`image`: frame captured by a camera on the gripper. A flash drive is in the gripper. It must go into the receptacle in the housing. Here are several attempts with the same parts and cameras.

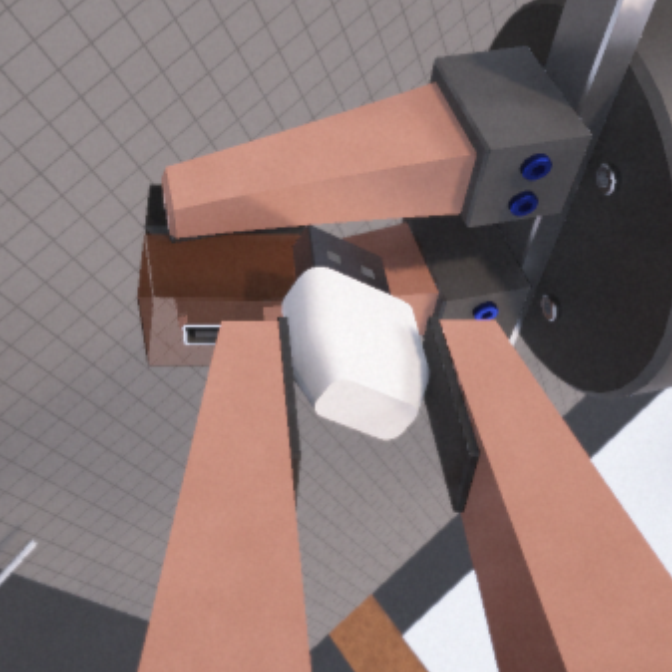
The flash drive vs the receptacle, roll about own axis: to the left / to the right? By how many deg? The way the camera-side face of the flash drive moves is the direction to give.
28.8 degrees right
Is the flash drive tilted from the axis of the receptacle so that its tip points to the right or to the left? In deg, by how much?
1.6 degrees left
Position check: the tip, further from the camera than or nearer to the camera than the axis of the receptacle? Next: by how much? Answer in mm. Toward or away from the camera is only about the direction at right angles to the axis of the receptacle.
21.0 mm nearer
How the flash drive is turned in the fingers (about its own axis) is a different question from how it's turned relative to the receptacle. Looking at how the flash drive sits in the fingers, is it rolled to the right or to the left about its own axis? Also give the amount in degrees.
27.7 degrees right
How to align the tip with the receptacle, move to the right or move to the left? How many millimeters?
16.9 mm left
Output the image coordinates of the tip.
[337, 251]
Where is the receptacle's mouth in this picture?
[225, 335]
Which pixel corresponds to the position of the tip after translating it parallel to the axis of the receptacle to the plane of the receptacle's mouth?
[336, 245]

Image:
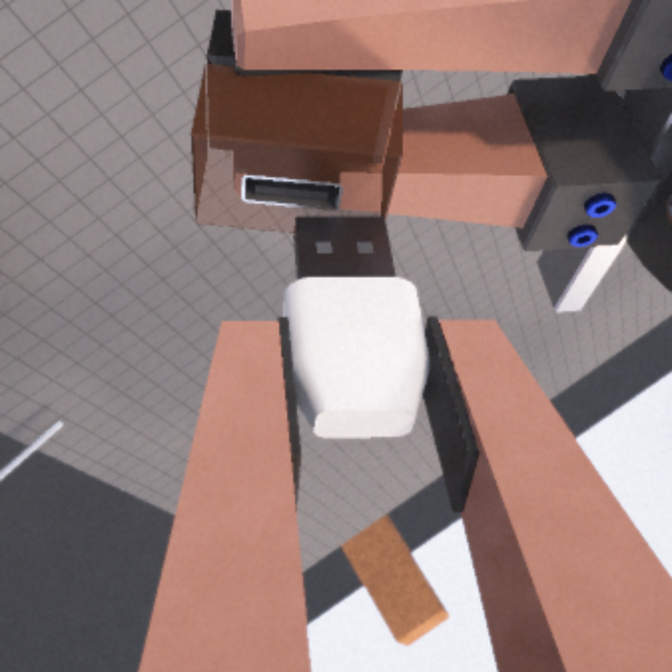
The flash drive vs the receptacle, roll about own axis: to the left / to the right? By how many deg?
0.0 degrees
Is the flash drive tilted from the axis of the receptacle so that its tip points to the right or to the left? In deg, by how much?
7.5 degrees left
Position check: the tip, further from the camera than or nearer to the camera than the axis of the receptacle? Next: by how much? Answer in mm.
5.1 mm further
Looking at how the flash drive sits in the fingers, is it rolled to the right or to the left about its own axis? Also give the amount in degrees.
0.0 degrees
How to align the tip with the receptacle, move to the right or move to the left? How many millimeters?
6.6 mm left
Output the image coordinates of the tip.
[338, 226]
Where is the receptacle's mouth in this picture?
[291, 192]
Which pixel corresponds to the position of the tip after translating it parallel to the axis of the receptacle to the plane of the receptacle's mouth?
[338, 220]

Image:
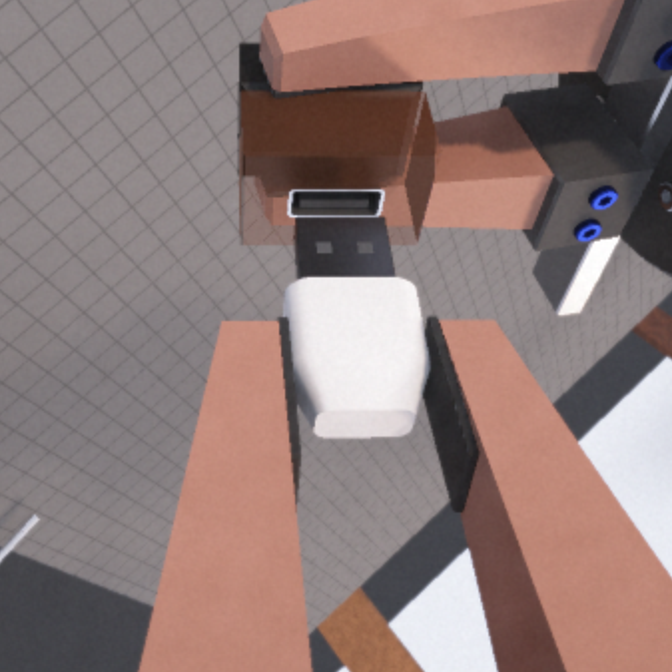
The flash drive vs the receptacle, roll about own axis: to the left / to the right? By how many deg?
0.0 degrees
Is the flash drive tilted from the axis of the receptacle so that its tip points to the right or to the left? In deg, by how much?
0.0 degrees
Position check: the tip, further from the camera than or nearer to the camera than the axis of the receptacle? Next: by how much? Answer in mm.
0.0 mm
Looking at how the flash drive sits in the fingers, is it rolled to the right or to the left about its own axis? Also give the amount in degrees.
0.0 degrees
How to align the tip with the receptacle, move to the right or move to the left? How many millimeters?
0.0 mm
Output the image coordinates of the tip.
[338, 226]
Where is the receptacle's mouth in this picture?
[335, 203]
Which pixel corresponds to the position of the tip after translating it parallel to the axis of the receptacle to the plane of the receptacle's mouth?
[335, 203]

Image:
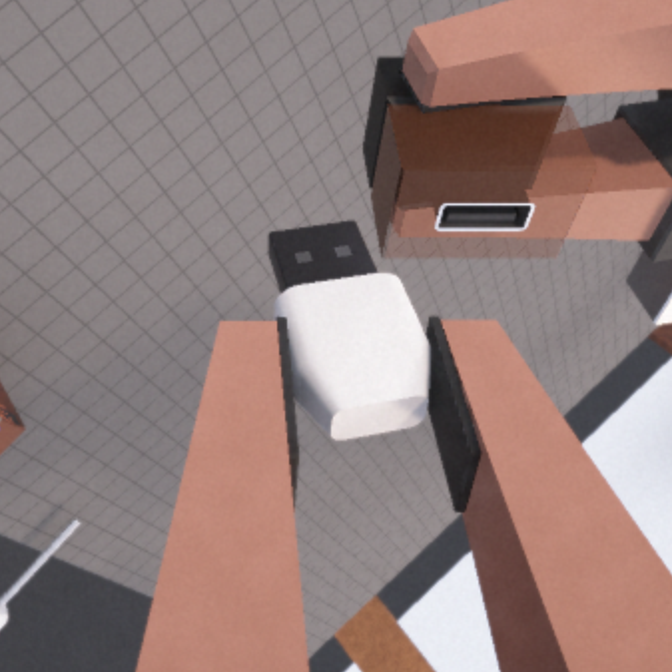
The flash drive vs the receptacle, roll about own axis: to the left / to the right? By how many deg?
1.0 degrees left
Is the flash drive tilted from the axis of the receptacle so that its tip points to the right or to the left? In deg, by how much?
11.1 degrees left
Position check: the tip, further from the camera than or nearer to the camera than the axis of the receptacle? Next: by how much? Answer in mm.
6.4 mm nearer
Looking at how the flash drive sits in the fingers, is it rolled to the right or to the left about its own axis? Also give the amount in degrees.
1.4 degrees left
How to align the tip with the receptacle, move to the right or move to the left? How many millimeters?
23.5 mm right
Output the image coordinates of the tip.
[311, 236]
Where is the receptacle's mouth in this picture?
[484, 217]
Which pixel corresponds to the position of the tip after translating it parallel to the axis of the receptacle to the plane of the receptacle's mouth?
[309, 218]
